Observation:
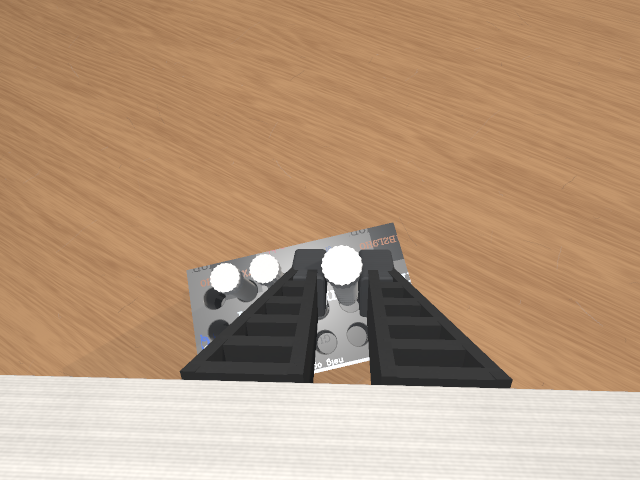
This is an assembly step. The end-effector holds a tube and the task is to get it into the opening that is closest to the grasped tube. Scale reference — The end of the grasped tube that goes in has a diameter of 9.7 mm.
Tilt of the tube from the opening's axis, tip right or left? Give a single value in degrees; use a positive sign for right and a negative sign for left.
2
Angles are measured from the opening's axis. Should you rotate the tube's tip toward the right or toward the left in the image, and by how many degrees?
Toward the left, 2°
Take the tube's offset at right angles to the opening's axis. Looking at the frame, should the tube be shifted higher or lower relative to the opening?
Lower
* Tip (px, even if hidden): (347, 295)
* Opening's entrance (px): (350, 300)
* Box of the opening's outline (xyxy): [339, 289, 361, 311]
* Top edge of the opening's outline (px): (350, 289)
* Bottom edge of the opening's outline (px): (350, 312)
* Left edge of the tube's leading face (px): (337, 295)
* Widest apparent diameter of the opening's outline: 23 px
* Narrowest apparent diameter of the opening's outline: 22 px
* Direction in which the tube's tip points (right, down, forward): [0.09, 0.27, 0.96]
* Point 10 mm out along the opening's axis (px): (350, 298)
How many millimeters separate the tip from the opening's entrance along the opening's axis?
Hard to tell when looking along the axis: about 4 to 24 mm. A look from the side would settle it.
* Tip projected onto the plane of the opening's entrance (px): (346, 298)
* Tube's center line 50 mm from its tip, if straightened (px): (349, 275)
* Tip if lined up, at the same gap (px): (350, 297)
